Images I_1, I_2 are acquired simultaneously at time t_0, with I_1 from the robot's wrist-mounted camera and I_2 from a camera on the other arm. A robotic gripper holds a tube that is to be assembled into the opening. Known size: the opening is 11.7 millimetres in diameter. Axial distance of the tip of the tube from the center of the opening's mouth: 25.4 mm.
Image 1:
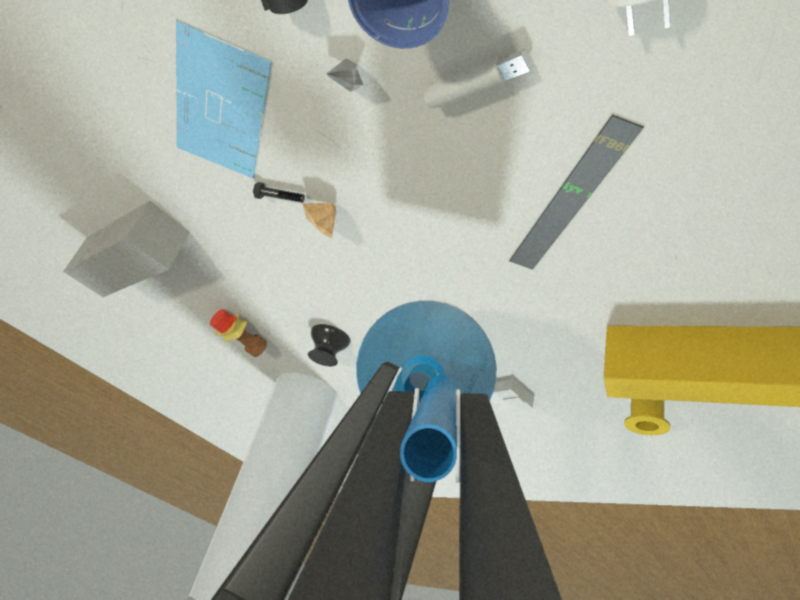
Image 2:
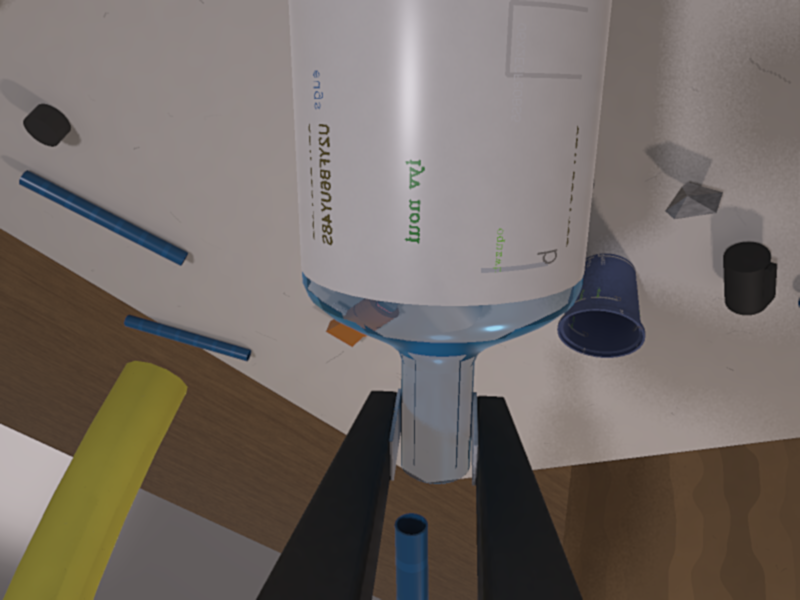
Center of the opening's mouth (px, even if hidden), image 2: [435, 464]
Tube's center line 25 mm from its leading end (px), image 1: [439, 398]
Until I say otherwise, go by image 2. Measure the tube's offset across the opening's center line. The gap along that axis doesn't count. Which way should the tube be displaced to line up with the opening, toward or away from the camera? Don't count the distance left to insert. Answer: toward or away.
toward
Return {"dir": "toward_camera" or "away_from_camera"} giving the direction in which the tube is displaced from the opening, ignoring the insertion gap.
{"dir": "away_from_camera"}
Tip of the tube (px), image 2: [411, 524]
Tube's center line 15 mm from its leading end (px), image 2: [411, 564]
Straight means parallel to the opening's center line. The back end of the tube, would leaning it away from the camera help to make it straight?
No
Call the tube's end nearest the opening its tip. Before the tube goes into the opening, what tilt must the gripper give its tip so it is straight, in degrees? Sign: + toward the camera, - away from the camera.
-2°
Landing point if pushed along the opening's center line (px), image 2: [412, 448]
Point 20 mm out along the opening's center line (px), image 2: [433, 525]
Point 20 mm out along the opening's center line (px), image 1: [415, 395]
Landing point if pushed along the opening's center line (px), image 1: [442, 379]
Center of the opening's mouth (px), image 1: [419, 387]
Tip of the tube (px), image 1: [441, 389]
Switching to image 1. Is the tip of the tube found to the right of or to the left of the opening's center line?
Right
